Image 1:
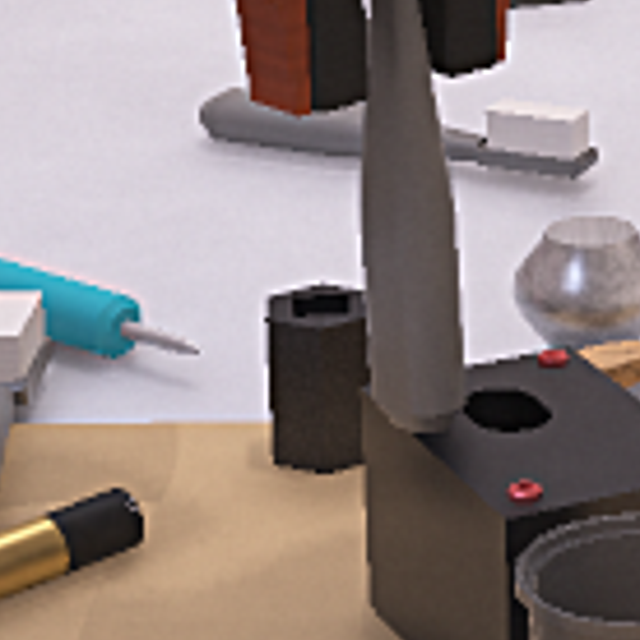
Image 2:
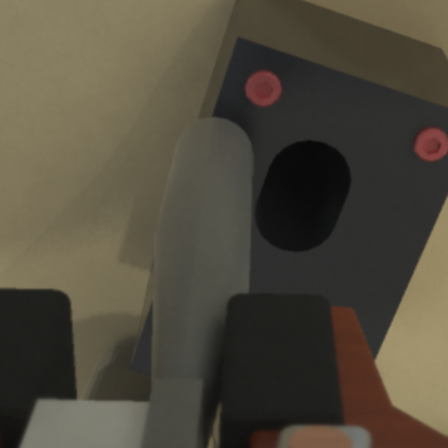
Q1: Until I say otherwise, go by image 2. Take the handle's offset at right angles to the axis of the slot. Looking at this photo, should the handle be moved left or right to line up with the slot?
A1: It should be moved right.
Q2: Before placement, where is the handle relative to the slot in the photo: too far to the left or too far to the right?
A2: It's too far to the left.
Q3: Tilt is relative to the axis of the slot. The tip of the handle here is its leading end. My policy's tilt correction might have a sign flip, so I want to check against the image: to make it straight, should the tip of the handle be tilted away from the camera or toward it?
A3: The tip should be tilted toward the camera.
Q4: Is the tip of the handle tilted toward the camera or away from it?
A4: away
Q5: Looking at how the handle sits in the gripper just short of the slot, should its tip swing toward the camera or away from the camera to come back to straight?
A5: Its tip should swing 2.2° toward the camera.
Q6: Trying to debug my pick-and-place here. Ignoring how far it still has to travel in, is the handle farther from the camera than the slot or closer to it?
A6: Closer
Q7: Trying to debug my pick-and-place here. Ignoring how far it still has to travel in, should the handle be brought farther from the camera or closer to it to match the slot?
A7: Farther
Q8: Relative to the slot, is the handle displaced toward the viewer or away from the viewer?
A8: Toward the viewer
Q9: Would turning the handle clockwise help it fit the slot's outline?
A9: Yes.
